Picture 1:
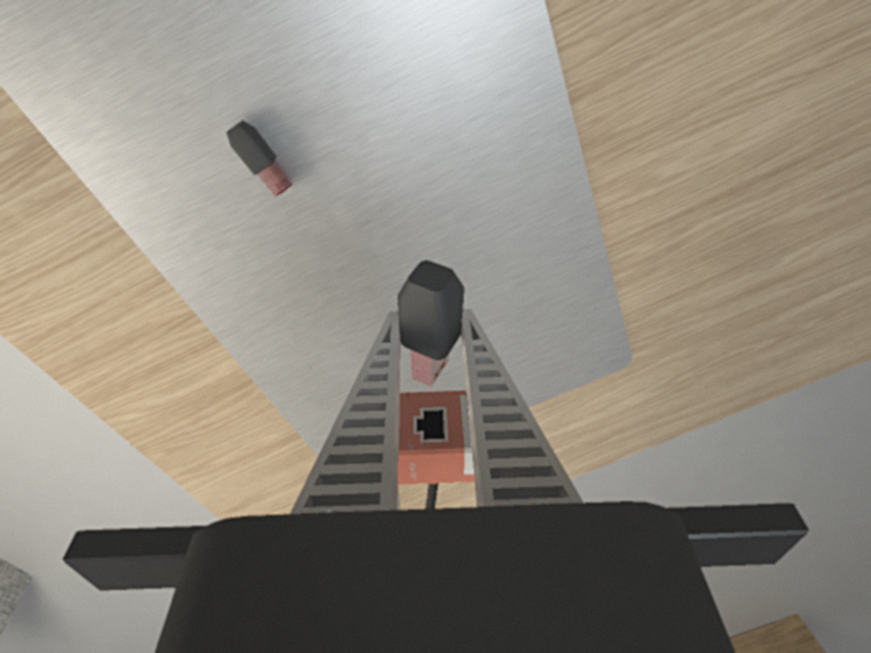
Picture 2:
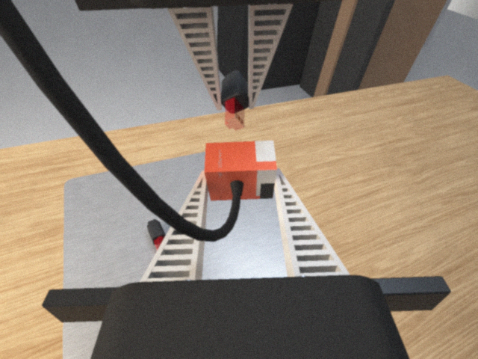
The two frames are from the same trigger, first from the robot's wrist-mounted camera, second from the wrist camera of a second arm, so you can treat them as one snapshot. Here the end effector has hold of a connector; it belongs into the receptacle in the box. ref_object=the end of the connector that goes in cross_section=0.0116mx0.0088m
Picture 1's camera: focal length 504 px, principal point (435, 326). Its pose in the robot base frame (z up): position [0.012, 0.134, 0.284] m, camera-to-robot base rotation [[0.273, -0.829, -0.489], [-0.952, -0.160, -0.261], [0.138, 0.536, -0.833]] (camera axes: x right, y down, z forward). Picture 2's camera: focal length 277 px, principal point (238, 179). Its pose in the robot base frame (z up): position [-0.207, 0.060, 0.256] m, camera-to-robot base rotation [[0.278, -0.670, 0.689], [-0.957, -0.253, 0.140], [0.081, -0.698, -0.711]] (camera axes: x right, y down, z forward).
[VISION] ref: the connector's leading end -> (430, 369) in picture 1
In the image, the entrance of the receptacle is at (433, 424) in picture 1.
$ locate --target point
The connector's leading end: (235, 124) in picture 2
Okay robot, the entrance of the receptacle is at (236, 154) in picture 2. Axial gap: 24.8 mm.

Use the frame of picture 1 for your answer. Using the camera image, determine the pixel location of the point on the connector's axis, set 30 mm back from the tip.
(431, 300)

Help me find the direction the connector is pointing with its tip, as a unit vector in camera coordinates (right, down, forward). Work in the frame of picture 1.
[-0.01, 0.66, 0.75]

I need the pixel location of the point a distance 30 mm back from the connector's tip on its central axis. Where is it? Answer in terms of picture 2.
(235, 87)

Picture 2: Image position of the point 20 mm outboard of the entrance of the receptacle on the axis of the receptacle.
(235, 127)

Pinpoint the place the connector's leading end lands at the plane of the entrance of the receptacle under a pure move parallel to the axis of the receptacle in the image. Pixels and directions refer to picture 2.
(235, 156)

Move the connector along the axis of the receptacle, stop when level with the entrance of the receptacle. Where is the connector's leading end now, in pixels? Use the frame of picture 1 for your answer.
(432, 418)

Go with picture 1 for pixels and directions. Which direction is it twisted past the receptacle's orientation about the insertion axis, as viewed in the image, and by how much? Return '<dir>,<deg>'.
clockwise,29.5

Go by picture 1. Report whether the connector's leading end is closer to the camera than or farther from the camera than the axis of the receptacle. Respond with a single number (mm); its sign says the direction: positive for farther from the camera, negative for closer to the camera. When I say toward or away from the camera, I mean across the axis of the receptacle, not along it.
2.3

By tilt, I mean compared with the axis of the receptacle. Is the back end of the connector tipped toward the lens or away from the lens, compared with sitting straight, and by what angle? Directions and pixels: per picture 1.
Toward the lens, 6.2°

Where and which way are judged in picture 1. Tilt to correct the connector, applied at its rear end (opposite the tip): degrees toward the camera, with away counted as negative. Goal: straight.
-6.2°

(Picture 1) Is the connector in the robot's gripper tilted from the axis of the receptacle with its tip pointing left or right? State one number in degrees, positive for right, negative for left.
-1.4

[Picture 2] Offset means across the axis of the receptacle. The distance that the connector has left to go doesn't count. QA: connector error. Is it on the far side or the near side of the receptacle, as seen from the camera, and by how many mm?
Far side, 2.3 mm
